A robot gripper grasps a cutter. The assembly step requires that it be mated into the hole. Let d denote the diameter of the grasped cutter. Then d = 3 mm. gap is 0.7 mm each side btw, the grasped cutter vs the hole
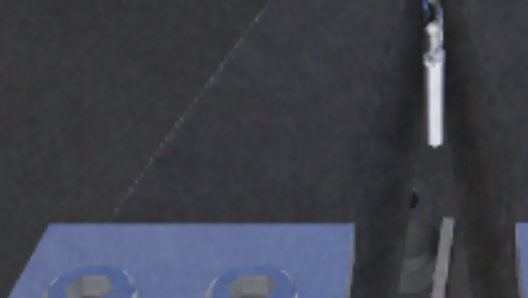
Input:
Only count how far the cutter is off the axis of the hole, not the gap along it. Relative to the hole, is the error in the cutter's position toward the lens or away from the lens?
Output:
Toward the lens
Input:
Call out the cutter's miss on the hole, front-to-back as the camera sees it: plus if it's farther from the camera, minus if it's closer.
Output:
-3.8 mm
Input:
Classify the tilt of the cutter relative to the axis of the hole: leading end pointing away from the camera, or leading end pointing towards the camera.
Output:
Away
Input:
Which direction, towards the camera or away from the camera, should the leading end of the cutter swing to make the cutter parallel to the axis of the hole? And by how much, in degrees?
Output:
Towards, 3 degrees
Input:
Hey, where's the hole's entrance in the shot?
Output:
[404, 198]
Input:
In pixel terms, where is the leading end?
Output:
[434, 138]
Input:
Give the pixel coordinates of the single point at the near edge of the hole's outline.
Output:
[404, 210]
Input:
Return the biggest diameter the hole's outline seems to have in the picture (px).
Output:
26 px
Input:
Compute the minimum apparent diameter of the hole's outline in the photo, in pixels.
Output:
23 px
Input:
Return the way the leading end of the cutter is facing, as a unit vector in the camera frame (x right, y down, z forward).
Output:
[0.00, 0.64, 0.77]
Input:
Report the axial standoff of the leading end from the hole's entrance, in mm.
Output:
25.1 mm
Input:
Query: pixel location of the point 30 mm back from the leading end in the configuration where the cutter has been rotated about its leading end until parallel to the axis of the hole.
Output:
[433, 19]
